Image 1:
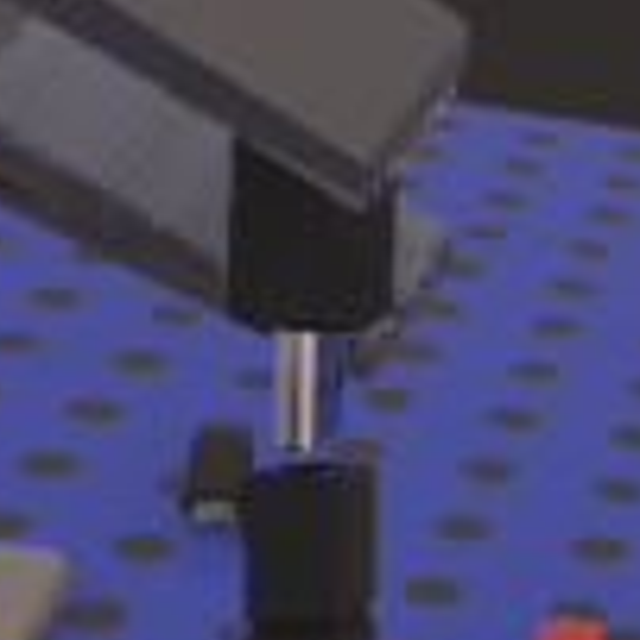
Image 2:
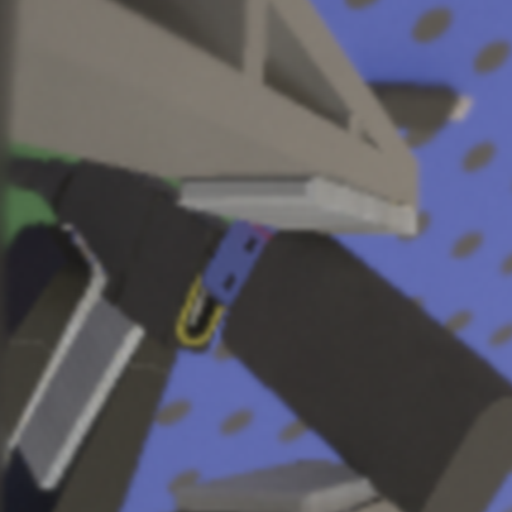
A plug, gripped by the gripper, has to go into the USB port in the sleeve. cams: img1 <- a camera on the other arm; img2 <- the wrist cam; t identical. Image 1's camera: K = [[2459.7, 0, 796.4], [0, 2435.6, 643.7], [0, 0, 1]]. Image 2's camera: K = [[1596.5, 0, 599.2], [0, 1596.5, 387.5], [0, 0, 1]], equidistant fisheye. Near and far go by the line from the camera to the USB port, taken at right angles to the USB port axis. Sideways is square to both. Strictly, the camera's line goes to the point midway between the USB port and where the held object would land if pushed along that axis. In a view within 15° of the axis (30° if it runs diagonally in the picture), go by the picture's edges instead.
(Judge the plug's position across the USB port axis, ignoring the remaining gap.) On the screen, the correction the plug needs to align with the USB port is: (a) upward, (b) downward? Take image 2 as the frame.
(b) downward
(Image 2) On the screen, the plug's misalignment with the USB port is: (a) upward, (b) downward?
(a) upward
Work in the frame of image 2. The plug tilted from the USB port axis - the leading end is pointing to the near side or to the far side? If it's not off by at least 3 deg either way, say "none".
Near side
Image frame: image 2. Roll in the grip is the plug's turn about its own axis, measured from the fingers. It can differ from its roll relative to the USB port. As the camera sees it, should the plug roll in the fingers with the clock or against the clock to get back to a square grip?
against the clock
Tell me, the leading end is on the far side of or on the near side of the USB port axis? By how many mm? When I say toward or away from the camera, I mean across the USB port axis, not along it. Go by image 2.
2.3 mm to the near side
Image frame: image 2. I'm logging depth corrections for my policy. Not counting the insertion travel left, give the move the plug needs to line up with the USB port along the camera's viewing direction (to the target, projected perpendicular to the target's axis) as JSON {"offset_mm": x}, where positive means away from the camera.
{"offset_mm": 2.3}
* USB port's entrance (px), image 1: [312, 468]
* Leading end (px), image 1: [308, 439]
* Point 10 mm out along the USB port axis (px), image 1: [311, 289]
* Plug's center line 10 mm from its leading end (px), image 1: [313, 267]
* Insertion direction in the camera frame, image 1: [-0.03, 0.99, 0.14]
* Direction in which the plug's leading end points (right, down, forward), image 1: [-0.08, 0.97, 0.24]
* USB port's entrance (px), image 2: [209, 293]
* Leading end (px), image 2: [229, 248]
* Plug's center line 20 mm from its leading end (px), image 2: [369, 371]
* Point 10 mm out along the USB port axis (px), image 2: [274, 341]
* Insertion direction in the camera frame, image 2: [-0.70, -0.43, 0.58]
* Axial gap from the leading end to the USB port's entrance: 1.3 mm
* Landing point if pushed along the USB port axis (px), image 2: [220, 242]
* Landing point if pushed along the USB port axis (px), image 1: [308, 462]
